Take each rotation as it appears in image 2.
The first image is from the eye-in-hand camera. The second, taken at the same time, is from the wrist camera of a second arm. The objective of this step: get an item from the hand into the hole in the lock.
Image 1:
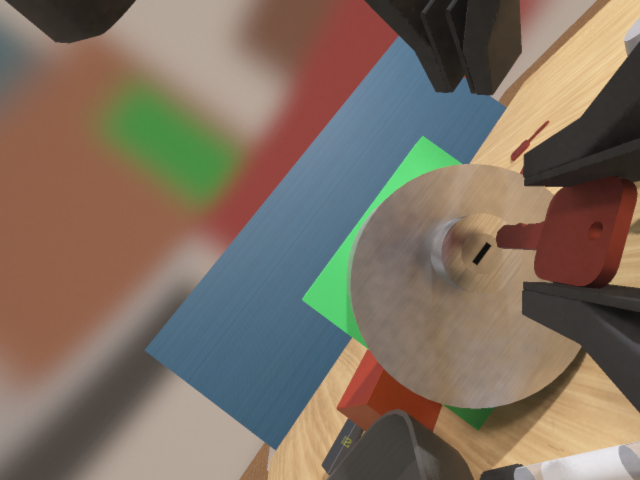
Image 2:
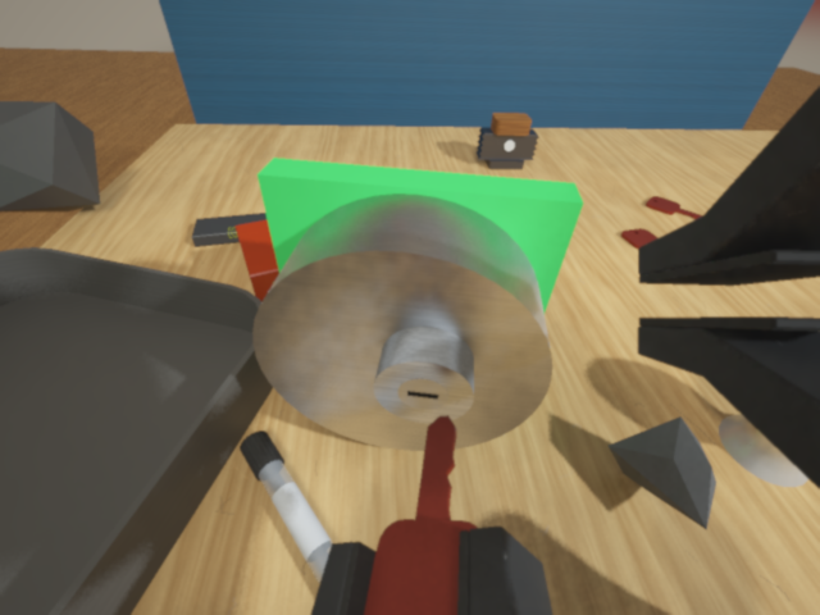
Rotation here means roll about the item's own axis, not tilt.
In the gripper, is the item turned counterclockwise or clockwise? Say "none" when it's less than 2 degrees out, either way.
Clockwise
